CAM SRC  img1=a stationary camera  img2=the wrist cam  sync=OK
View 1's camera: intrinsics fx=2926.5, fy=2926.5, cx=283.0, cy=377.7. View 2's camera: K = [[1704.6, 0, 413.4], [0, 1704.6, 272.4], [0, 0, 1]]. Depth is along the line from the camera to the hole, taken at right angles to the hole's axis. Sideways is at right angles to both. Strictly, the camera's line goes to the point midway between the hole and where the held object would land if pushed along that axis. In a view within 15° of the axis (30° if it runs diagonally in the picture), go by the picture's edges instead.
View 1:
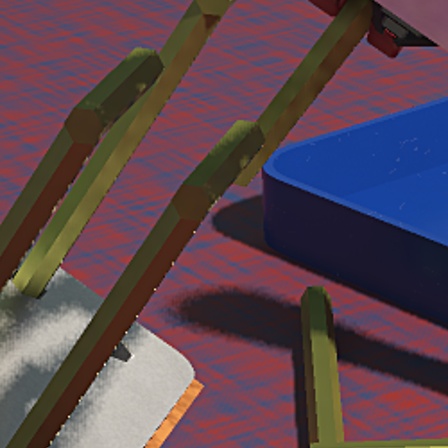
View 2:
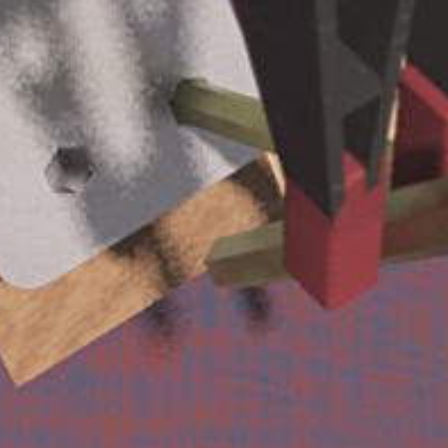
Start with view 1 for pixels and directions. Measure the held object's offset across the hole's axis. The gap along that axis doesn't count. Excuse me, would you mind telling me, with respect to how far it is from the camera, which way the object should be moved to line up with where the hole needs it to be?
Nearer the camera
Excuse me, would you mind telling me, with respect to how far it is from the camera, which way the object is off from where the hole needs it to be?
Too far from the camera
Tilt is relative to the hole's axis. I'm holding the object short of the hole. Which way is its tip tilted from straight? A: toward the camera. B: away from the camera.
B
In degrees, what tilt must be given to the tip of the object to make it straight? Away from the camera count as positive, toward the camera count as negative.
-21°
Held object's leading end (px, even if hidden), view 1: (236, 173)
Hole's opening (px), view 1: (116, 347)
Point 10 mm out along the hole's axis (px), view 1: (141, 311)
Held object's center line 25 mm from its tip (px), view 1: (292, 101)
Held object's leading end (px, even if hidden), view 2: (229, 263)
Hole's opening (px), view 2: (70, 172)
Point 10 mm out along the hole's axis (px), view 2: (99, 185)
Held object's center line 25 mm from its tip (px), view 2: (291, 250)
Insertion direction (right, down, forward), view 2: [-0.57, -0.23, 0.79]
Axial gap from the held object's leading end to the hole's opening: 45.4 mm
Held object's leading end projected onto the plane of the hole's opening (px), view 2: (79, 192)
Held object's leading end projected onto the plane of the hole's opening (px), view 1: (122, 341)
